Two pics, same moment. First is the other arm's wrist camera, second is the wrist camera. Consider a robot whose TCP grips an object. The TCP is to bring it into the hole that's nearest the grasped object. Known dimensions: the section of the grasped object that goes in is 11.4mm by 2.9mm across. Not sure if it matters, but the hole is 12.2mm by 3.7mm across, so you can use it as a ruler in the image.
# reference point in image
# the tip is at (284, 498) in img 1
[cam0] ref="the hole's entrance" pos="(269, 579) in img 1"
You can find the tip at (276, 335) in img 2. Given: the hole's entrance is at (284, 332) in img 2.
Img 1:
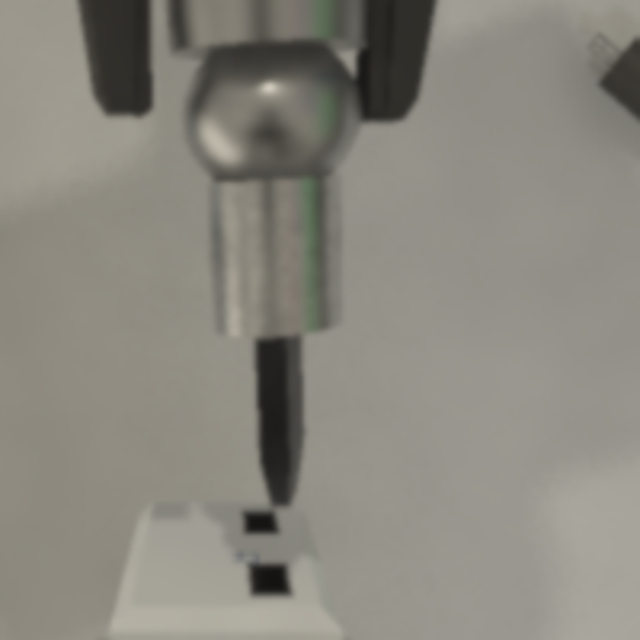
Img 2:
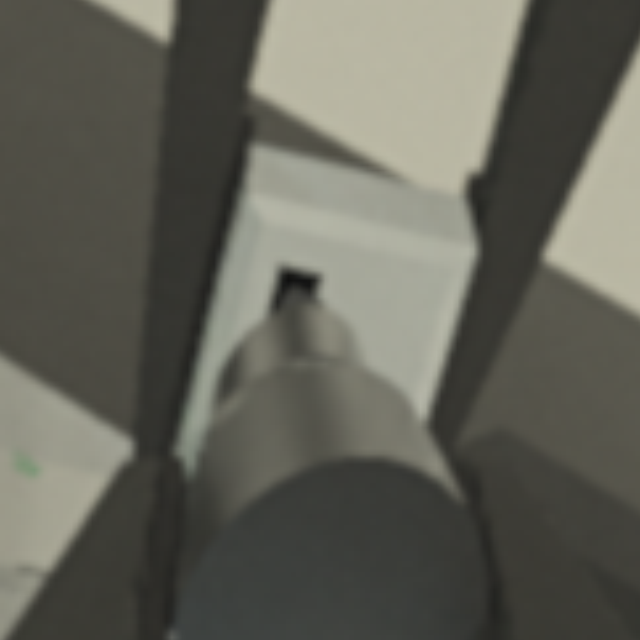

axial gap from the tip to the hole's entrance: 8.6 mm
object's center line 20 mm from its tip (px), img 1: (277, 281)
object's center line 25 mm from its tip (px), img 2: (294, 435)
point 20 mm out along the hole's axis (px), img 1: (272, 374)
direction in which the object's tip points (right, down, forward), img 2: [-0.05, -0.38, 0.93]
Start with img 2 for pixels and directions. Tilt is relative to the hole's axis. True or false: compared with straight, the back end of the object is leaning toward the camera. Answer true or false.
true
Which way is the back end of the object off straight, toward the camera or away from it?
Toward the camera, by 1.9°.
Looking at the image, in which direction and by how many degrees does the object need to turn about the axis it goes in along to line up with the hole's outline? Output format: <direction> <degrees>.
counterclockwise 10.1
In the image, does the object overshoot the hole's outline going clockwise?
Yes.
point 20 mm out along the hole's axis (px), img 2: (282, 414)
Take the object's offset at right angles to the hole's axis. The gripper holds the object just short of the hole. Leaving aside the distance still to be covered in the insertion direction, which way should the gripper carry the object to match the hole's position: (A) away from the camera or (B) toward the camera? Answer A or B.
A
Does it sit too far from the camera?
No.
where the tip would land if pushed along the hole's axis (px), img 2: (277, 303)
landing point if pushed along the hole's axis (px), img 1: (283, 586)
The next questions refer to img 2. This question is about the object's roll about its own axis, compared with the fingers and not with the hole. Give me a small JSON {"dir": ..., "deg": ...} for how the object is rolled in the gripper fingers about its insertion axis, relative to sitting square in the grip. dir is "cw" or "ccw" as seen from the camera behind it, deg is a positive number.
{"dir": "cw", "deg": 23.9}
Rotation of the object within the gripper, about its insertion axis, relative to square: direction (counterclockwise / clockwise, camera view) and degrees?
clockwise, 23.9°
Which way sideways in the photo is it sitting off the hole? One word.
left
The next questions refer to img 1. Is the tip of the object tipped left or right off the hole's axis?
right
